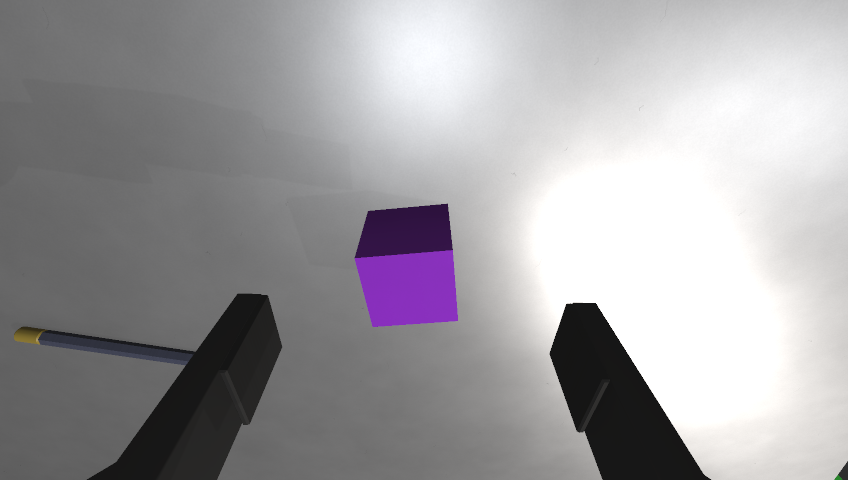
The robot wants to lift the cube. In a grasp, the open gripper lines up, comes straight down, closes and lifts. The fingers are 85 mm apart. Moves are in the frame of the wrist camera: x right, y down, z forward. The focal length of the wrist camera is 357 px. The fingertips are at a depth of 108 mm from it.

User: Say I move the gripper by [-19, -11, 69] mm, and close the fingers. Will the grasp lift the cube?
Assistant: Yes

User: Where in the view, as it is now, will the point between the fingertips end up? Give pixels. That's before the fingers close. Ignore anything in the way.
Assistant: [381, 269]
